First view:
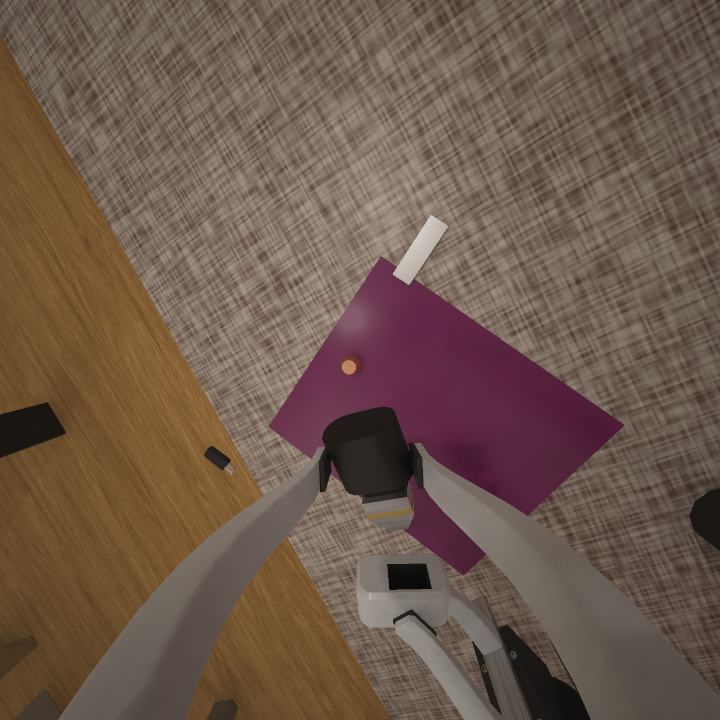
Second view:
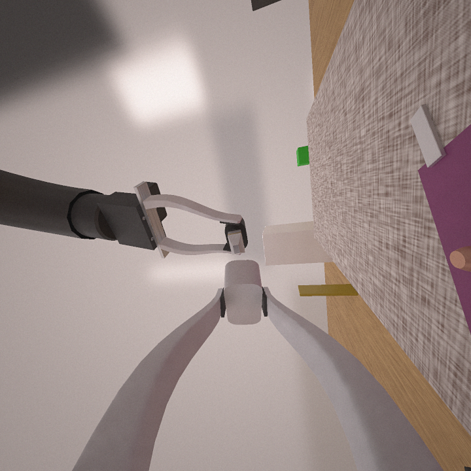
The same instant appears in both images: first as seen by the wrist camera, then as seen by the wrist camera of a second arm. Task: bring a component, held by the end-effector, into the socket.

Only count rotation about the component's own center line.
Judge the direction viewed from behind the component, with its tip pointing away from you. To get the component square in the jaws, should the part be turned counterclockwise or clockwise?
counterclockwise
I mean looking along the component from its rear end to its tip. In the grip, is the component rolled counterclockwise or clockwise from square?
clockwise
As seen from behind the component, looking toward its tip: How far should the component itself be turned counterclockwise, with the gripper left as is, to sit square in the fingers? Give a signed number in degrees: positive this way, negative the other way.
9
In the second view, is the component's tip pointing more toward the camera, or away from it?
toward
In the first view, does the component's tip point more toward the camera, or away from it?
away
